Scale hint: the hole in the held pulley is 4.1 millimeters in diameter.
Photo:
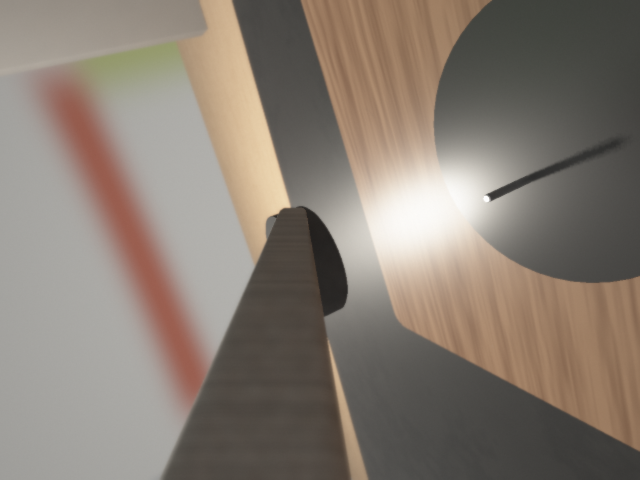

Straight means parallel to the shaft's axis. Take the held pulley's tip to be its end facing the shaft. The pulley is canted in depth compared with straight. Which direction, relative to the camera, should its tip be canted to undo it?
Toward the camera
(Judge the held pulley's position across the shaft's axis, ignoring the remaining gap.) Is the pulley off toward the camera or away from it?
away
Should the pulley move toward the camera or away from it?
toward
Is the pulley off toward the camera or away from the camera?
away from the camera
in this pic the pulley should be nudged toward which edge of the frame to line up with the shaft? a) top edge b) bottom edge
b
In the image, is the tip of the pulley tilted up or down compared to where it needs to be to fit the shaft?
down
